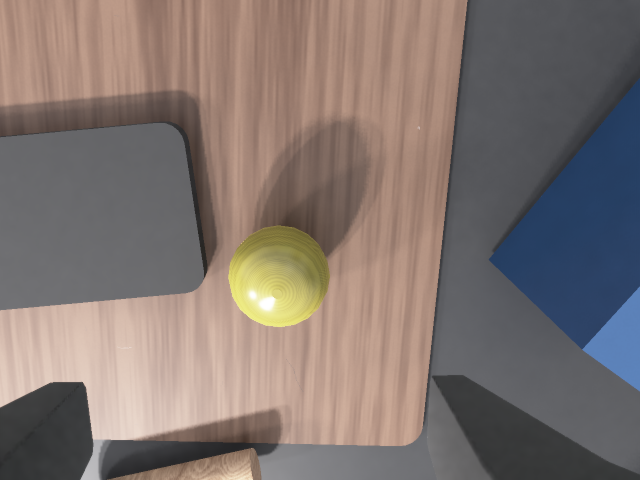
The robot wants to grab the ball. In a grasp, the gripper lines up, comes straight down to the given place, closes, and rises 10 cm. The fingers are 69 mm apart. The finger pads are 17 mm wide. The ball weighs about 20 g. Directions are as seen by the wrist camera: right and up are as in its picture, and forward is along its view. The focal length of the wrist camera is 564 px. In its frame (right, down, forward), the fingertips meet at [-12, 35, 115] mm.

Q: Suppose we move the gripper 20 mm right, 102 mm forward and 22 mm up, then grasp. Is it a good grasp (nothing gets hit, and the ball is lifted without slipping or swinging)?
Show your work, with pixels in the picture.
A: Open fingertips: [250, 276] and [429, 273]
Their height above the table: 28 mm
Way in: a finger hits the ball at [247, 290].
Answer: No.

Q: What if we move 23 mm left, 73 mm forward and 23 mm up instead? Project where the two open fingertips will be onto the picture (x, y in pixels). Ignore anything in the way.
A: [111, 279] and [319, 276]

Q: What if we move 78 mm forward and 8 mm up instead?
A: [183, 320] and [384, 317]
